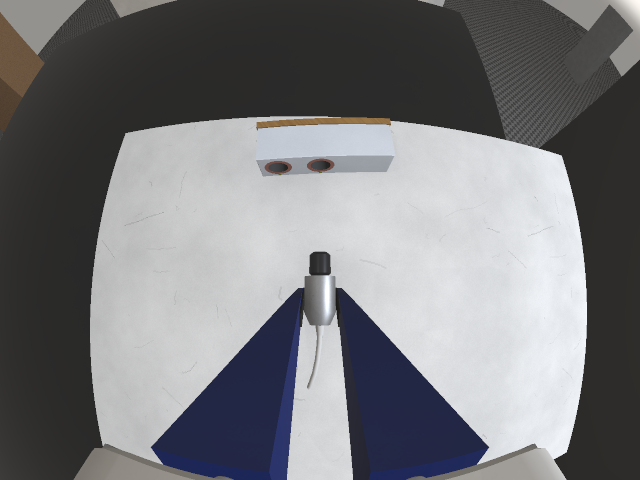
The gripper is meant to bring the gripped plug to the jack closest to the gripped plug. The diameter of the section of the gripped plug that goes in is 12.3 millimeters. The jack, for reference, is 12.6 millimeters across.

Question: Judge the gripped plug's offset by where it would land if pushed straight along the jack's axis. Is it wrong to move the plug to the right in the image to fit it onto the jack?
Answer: No

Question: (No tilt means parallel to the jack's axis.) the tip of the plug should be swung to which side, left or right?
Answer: left

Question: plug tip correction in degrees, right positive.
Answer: -2.7

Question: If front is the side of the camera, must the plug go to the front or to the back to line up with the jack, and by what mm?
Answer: To the front, 3 mm.
